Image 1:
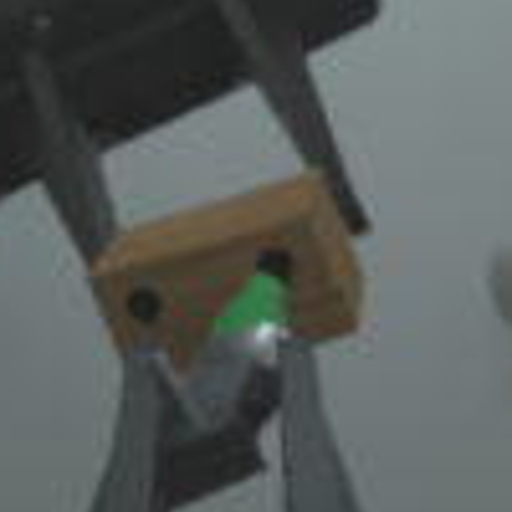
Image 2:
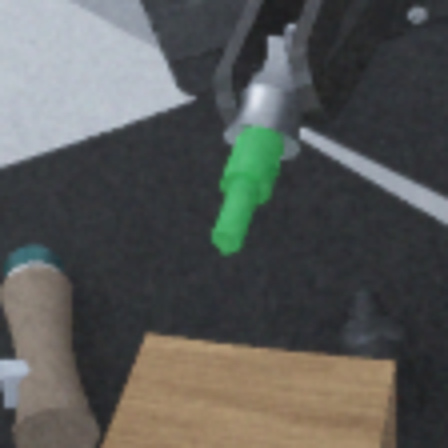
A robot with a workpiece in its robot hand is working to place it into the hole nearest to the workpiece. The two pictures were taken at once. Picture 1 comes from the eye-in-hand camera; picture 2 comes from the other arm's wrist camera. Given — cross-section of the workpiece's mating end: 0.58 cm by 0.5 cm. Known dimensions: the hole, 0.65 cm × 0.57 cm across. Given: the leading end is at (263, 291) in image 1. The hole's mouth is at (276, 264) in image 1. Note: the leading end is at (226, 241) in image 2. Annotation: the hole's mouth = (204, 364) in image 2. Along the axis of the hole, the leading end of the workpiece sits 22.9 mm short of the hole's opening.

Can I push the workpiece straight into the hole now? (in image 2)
Not yet. Twist the workpiece 10 degrees clockwise, as seen from its tail end. Shift the workpiece 2.7 mm right and 2.4 mm away from the camera. Then slide it straight in.

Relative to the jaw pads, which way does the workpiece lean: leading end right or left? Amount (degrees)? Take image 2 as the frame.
left, 8 degrees

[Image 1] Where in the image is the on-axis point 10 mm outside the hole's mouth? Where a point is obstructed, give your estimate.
(269, 285)

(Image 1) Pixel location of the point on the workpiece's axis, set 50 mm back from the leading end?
(205, 456)

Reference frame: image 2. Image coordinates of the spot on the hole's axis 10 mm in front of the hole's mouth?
(220, 314)

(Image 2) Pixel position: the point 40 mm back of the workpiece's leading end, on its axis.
(279, 91)

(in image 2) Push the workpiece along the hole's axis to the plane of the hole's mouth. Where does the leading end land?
(188, 351)

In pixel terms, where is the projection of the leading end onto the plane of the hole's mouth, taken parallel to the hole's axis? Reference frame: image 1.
(280, 242)
